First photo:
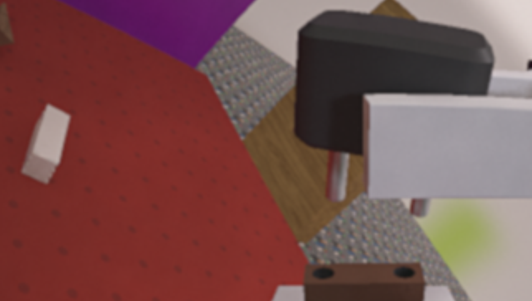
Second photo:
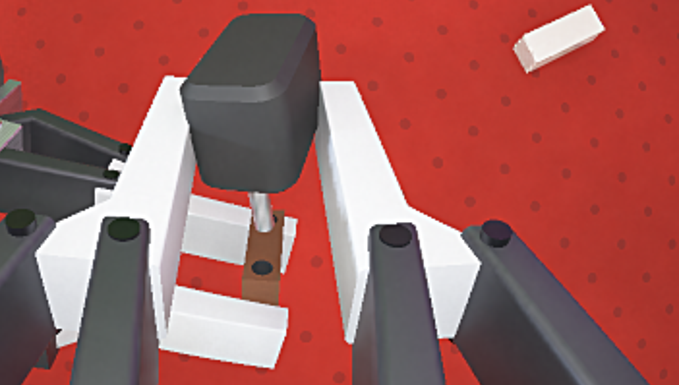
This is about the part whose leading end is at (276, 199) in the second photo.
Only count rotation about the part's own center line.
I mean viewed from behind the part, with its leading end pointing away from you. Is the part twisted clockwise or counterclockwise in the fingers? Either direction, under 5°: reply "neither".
Clockwise
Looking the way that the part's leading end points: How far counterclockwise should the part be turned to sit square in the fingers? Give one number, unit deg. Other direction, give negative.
16
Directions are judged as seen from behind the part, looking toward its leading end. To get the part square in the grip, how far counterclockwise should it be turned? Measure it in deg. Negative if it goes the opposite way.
16
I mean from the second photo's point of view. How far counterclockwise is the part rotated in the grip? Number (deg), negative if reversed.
-16
